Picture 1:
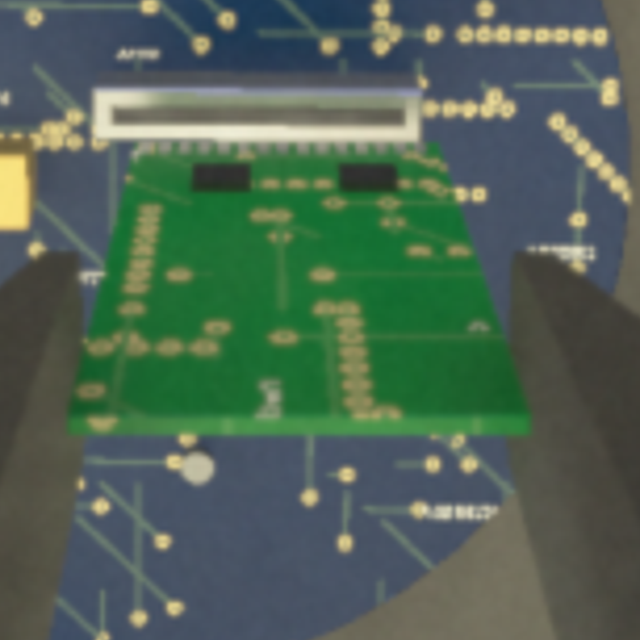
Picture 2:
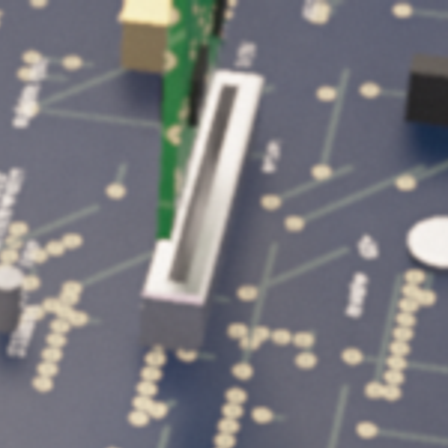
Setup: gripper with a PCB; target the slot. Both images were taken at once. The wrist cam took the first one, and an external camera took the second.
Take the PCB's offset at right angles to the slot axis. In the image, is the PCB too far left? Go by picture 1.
No
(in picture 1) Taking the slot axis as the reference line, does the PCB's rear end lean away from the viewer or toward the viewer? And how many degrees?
0 degrees
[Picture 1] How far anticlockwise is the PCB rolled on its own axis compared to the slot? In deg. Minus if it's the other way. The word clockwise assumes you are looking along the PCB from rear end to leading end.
1
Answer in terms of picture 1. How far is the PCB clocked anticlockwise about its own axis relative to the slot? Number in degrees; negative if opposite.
1
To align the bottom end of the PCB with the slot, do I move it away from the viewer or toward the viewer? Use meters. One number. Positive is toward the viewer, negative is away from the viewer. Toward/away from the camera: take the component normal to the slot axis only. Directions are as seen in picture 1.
0.001
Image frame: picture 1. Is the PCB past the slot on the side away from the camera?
Yes
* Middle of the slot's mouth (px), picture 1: x=258, y=116
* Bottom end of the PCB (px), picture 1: x=286, y=148
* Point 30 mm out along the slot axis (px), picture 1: x=257, y=217
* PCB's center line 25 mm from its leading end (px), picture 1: x=290, y=238
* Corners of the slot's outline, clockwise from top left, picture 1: x=110, y=105, x=405, y=108, x=405, y=127, x=110, y=124
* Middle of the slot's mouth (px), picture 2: x=204, y=180
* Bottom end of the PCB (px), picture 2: x=191, y=141
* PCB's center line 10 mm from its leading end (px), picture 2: x=196, y=59
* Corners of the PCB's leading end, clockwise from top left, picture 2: x=209, y=43, x=224, y=45, x=172, y=244, x=155, y=242
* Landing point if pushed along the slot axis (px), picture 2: x=187, y=197
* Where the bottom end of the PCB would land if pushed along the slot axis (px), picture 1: x=285, y=127
